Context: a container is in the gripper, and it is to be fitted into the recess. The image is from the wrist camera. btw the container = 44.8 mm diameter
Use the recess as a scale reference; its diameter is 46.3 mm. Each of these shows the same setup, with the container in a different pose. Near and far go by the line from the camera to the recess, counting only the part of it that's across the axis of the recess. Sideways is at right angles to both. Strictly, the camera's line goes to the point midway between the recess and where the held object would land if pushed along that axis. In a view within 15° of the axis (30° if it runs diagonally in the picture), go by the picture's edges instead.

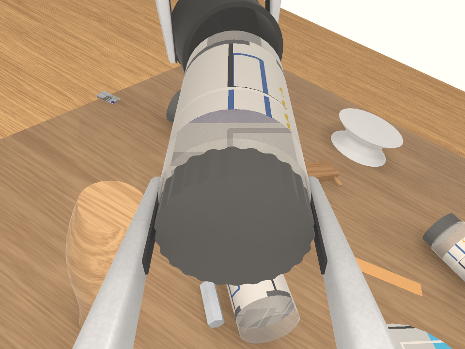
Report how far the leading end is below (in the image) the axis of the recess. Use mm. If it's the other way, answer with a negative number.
3.2
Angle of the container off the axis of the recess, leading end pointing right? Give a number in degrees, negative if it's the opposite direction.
16
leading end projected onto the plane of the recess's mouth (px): (224, 63)
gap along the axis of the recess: 16.7 mm

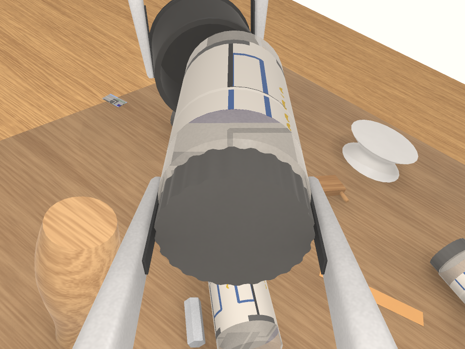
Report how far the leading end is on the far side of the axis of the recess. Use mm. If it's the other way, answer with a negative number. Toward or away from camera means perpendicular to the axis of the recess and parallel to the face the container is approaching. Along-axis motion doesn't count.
4.1
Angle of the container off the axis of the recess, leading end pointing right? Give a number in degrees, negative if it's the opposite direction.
11
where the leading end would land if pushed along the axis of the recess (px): (232, 74)
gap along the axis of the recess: 4.2 mm

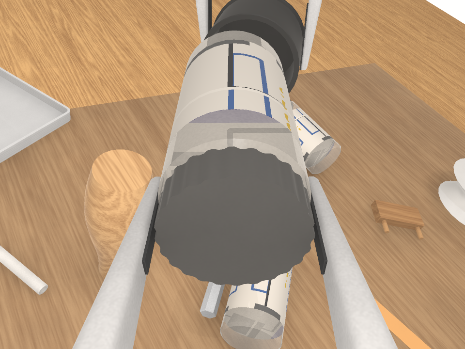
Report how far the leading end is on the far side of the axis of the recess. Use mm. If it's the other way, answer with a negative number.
-2.2
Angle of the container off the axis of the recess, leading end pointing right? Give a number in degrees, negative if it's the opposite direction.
-10
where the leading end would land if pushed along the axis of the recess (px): (242, 59)
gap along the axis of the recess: 22.6 mm

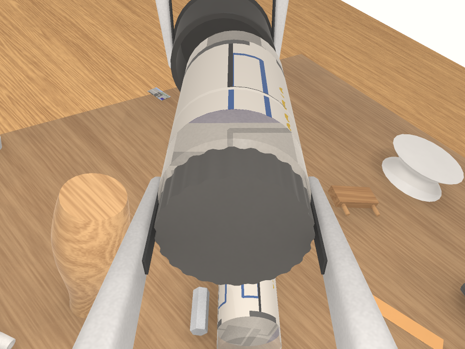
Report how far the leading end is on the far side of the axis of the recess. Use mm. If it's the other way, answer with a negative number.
0.6
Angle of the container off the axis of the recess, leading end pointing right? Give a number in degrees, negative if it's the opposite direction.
2
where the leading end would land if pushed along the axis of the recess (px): (233, 68)
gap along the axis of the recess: 10.9 mm

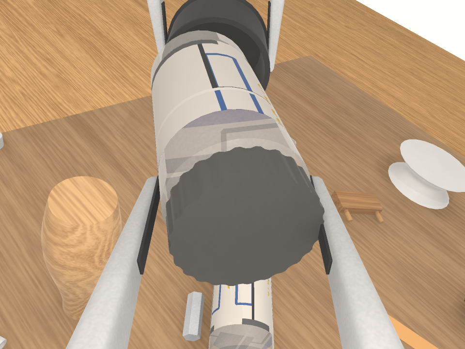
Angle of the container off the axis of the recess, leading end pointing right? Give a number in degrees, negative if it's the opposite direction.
-11
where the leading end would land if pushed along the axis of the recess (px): (201, 71)
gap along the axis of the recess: 6.7 mm

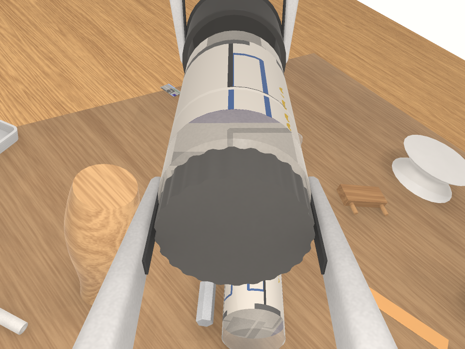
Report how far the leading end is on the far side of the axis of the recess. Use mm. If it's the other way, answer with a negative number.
0.0
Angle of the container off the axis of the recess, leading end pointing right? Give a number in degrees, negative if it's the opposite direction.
0
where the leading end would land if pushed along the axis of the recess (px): (234, 63)
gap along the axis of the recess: 16.8 mm

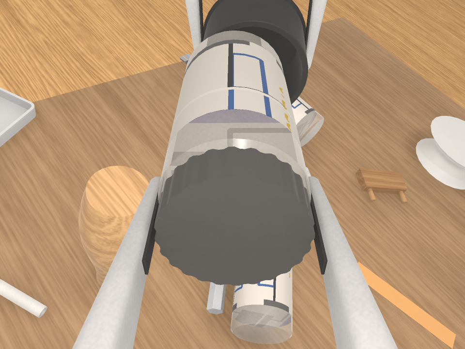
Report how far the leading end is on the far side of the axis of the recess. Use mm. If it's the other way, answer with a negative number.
0.6
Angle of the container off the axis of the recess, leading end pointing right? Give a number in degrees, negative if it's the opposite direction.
-3
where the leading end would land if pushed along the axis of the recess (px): (234, 74)
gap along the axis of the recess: 3.0 mm

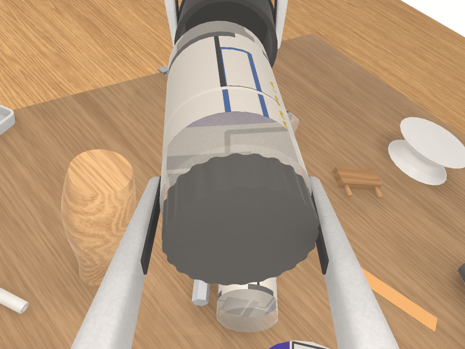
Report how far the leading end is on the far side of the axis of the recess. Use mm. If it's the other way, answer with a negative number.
-1.0
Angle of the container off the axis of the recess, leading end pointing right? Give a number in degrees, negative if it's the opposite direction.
-5
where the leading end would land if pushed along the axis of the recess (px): (219, 47)
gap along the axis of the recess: 22.7 mm
